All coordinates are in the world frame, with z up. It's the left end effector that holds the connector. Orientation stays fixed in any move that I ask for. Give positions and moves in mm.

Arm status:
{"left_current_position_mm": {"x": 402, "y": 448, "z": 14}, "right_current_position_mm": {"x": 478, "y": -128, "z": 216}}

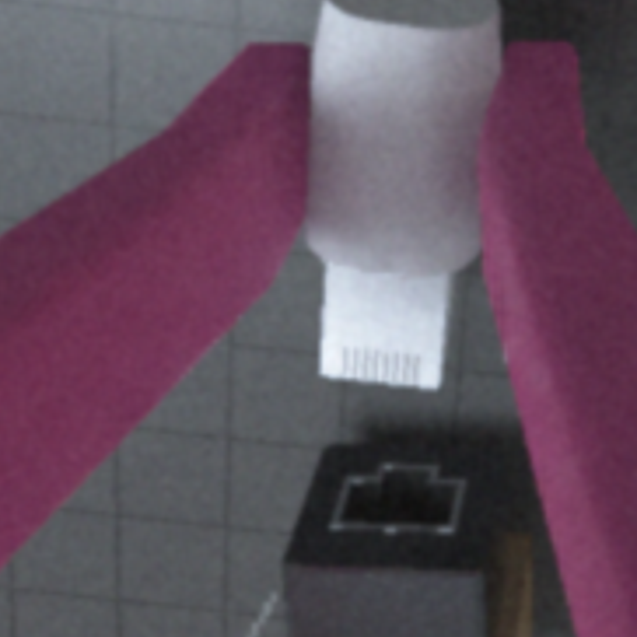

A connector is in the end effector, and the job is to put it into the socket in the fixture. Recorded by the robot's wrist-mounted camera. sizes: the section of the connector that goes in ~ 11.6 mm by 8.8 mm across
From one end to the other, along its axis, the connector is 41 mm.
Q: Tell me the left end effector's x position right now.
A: 402 mm
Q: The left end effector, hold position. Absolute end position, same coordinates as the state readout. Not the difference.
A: {"x": 402, "y": 448, "z": 14}
